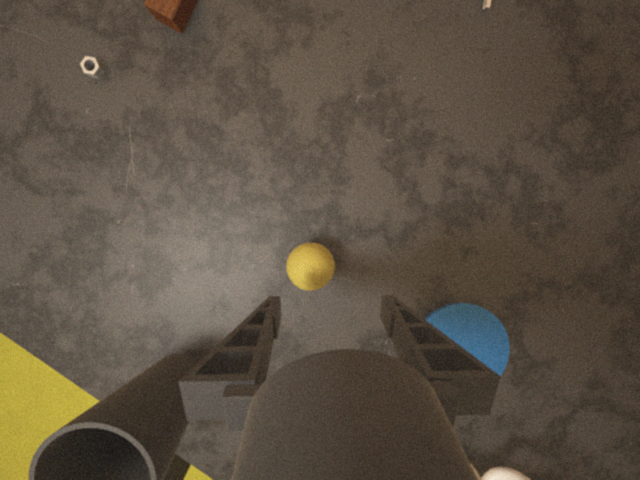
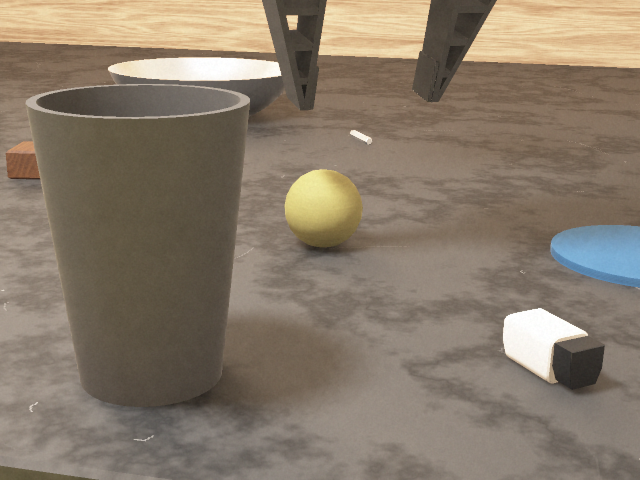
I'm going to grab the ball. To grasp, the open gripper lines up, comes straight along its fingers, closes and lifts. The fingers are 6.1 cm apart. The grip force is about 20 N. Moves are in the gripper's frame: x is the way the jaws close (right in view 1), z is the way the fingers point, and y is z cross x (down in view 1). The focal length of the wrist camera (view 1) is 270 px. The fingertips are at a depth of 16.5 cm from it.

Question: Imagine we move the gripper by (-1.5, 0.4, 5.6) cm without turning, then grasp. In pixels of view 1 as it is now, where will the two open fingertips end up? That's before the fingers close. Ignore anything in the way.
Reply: (271, 272) and (346, 271)

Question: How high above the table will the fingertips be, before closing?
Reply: 2.0 cm

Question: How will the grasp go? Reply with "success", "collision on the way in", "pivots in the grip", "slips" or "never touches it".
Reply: success

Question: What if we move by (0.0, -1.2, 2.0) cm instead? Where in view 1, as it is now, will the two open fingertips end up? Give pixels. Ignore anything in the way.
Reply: (283, 274) and (375, 273)
